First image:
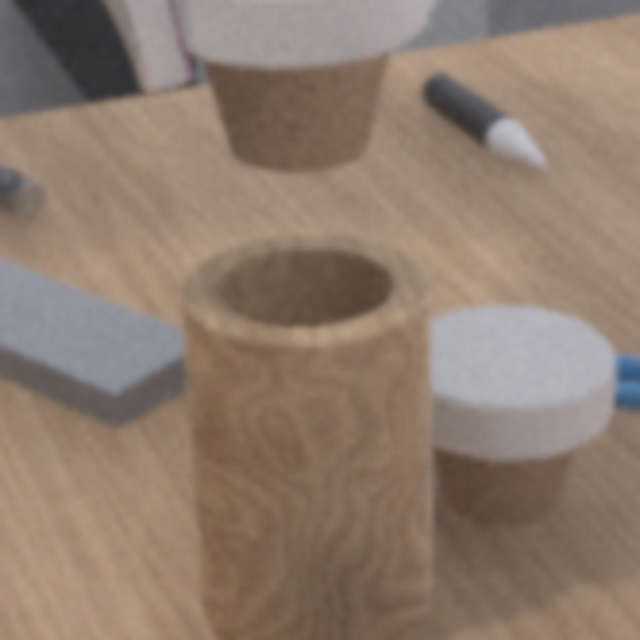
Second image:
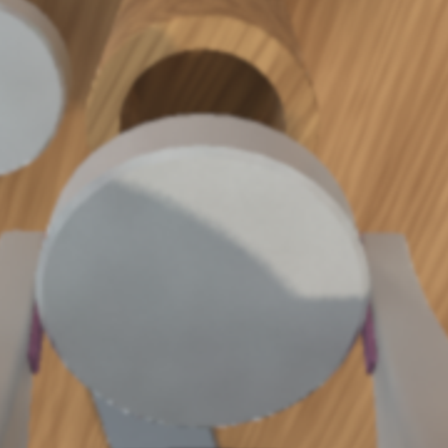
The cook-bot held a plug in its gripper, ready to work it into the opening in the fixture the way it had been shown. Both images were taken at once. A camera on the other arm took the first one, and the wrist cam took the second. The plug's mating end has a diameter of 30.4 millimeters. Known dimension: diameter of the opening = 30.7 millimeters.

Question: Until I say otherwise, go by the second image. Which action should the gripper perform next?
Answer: It's lined up and straight, so push it straight in.

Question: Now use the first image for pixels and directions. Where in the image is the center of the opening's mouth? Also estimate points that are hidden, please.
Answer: (305, 286)

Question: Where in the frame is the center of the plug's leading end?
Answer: (299, 145)

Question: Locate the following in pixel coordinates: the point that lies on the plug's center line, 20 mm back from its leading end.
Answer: (295, 28)

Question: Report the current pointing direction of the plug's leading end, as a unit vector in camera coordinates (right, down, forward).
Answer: [0.05, 0.85, 0.52]

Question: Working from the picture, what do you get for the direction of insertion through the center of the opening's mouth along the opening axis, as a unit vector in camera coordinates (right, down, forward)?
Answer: [0.05, 0.85, 0.52]

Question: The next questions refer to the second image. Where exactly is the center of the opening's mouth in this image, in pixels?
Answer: (202, 128)

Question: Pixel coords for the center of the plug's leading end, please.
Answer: (202, 190)

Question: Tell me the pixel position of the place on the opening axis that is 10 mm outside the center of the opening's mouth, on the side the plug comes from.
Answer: (202, 150)

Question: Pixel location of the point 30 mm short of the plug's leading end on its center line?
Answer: (202, 291)

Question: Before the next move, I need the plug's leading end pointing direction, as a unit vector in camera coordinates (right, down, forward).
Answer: [-0.03, -0.34, 0.94]

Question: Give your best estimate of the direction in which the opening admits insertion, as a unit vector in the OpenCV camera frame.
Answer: [-0.03, -0.34, 0.94]

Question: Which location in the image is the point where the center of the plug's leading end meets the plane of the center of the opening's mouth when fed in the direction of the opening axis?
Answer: (203, 128)

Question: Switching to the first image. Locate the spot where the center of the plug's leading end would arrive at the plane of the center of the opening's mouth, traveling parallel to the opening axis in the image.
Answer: (304, 286)
